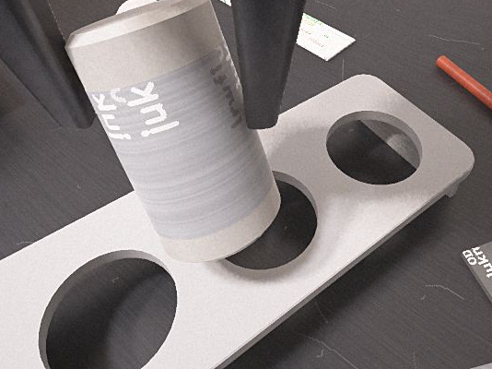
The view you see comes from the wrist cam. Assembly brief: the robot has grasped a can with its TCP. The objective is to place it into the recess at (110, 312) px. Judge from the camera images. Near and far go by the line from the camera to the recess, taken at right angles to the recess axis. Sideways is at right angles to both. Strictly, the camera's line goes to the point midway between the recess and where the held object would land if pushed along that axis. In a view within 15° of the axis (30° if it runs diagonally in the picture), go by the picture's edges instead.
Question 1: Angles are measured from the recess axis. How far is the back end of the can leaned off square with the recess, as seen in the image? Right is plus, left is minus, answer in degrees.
-3°
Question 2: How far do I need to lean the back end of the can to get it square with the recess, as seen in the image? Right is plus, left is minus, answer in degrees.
3°
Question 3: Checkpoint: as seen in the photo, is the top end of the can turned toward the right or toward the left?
left
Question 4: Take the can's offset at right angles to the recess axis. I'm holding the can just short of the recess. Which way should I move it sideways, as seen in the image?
Left.
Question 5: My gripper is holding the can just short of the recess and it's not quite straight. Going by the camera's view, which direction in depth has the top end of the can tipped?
Away from the camera
